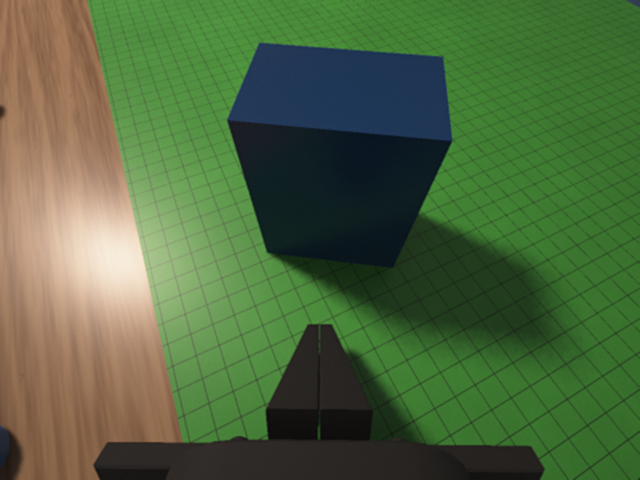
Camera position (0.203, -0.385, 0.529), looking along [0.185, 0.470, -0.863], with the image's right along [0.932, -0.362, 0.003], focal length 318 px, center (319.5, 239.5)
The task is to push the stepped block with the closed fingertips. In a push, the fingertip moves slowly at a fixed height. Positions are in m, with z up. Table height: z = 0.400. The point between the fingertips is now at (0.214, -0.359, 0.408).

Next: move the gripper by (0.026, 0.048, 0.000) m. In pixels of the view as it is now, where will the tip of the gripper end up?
(334, 217)

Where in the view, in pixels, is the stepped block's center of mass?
(340, 156)

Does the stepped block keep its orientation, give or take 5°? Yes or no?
Yes
